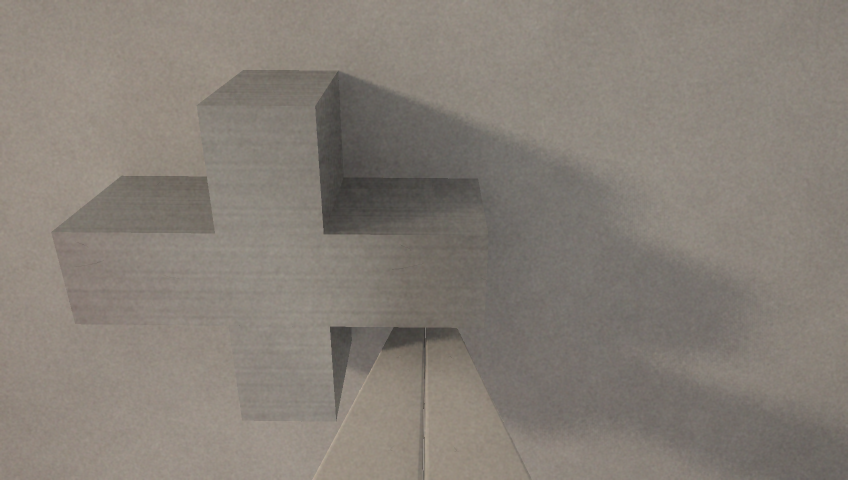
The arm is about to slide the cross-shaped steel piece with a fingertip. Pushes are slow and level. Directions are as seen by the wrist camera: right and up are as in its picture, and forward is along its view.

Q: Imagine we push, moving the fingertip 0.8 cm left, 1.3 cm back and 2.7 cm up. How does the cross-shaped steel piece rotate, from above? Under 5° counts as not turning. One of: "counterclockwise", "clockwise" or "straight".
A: counterclockwise

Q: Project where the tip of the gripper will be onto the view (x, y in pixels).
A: [388, 227]

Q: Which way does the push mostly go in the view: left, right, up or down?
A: up
